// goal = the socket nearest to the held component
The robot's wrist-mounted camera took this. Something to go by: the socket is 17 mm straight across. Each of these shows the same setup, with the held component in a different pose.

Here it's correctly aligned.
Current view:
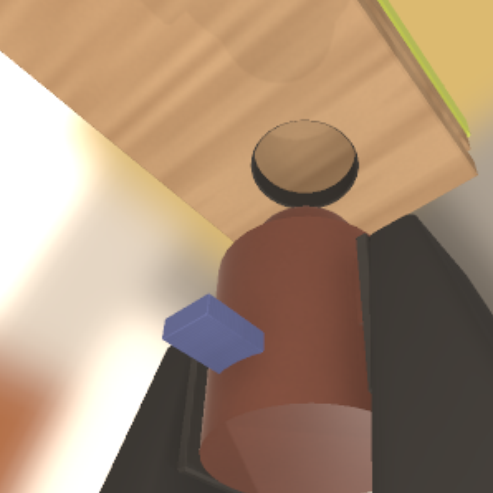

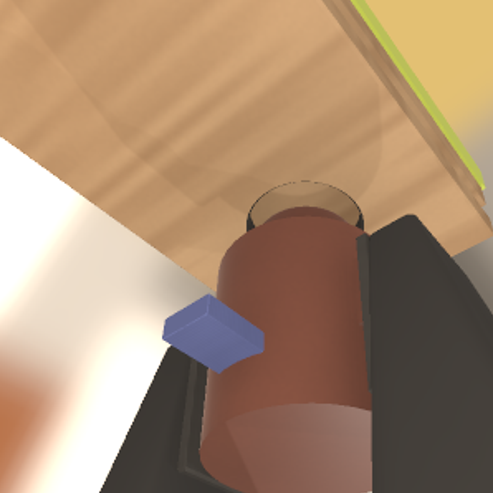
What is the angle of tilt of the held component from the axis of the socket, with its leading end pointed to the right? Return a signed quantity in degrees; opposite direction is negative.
0
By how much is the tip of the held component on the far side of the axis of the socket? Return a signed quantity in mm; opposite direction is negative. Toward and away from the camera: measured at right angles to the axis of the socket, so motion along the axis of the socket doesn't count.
0.0
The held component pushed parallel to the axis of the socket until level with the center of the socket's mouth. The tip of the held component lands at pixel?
(305, 229)
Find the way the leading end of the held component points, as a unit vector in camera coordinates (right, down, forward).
[-0.02, -0.80, 0.60]

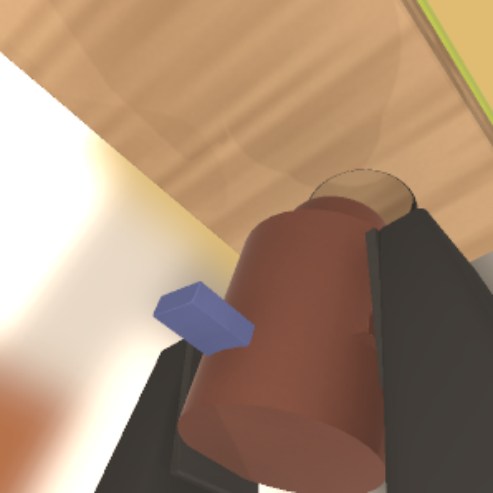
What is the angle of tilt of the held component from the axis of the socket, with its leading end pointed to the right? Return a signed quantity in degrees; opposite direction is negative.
13
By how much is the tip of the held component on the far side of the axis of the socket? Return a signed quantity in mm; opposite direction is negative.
-4.0
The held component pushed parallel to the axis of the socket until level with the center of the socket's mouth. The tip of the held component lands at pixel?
(338, 197)
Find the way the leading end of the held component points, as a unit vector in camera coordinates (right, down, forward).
[0.21, -0.83, 0.52]

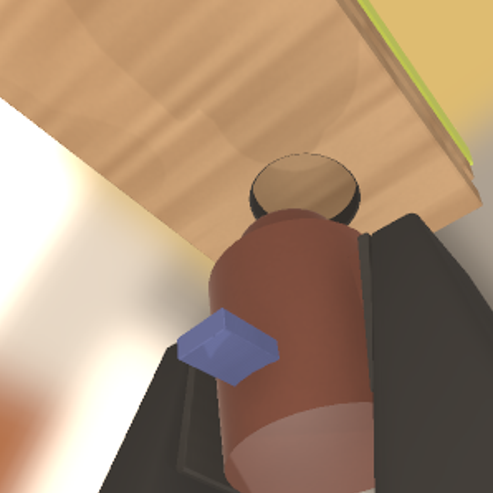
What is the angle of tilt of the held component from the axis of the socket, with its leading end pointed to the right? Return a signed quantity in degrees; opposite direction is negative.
-8
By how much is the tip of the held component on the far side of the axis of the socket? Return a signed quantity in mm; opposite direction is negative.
-0.7
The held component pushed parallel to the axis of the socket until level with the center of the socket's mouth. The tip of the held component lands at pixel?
(288, 198)
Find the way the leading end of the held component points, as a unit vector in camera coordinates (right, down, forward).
[-0.17, -0.80, 0.58]

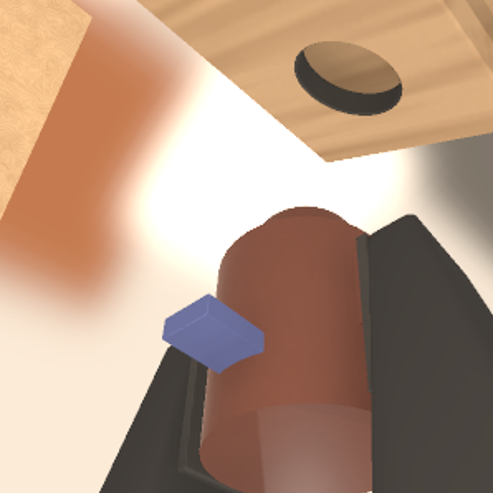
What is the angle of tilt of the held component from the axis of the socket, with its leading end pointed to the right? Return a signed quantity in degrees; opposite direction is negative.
-12
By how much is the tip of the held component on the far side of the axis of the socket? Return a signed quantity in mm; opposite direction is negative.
-1.7
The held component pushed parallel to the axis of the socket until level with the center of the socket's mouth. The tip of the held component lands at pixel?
(355, 76)
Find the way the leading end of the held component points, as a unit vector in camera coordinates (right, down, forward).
[-0.02, -0.80, 0.60]

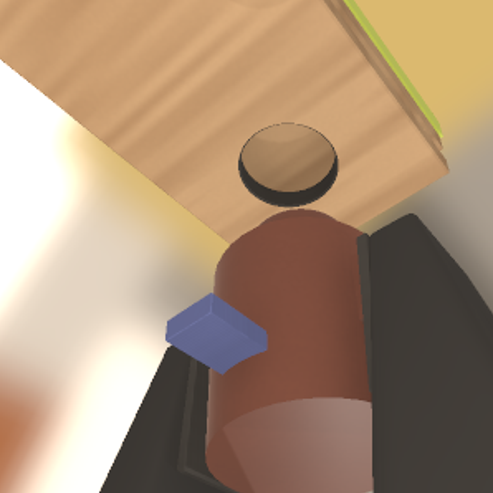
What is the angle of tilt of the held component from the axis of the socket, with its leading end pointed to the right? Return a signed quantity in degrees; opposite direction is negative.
-1
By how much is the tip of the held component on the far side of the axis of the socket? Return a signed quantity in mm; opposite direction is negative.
-3.8
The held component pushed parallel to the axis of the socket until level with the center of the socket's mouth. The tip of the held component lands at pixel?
(296, 149)
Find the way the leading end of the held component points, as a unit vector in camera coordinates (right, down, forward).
[-0.07, -0.78, 0.62]

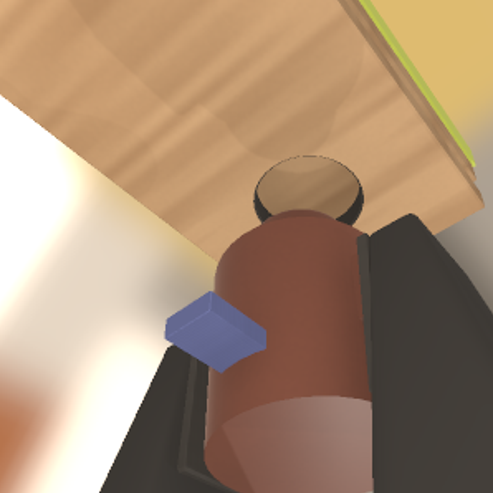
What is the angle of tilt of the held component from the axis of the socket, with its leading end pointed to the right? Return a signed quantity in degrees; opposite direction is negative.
-1
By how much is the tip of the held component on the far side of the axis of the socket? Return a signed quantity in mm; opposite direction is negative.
-1.0
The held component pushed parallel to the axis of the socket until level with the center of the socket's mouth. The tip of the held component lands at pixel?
(298, 198)
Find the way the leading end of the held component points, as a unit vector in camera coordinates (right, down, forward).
[-0.06, -0.78, 0.62]

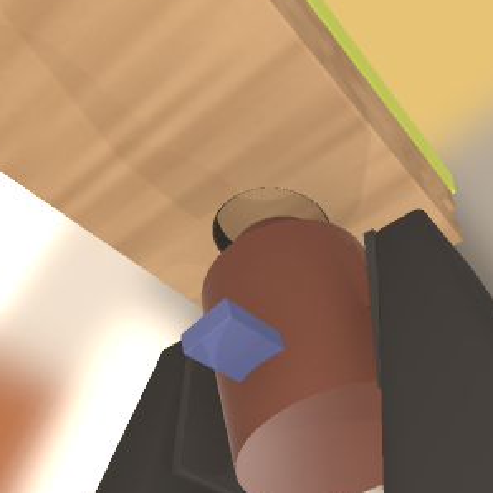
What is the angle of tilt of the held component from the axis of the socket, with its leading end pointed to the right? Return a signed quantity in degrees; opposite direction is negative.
-13
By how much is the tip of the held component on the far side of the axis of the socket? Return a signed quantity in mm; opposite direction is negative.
1.6
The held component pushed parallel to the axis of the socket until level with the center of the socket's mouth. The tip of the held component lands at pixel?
(277, 243)
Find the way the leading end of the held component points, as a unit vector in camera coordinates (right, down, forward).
[-0.26, -0.73, 0.63]
